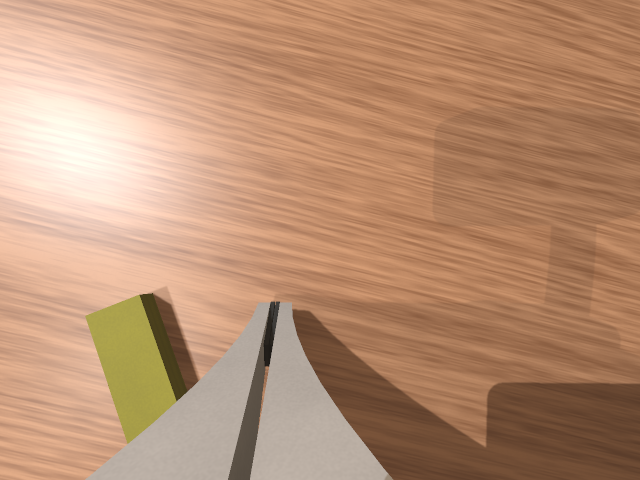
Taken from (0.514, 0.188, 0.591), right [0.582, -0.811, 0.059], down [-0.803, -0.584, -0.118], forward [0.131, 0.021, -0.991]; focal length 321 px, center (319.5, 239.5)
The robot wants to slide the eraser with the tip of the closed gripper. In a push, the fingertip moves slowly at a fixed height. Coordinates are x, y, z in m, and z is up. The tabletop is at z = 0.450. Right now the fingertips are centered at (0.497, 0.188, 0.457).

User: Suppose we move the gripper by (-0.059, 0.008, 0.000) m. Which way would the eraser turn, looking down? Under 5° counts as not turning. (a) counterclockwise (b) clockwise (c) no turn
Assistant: b

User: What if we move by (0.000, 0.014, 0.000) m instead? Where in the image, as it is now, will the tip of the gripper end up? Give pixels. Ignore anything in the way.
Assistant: (247, 291)

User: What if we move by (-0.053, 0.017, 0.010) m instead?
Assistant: (145, 410)
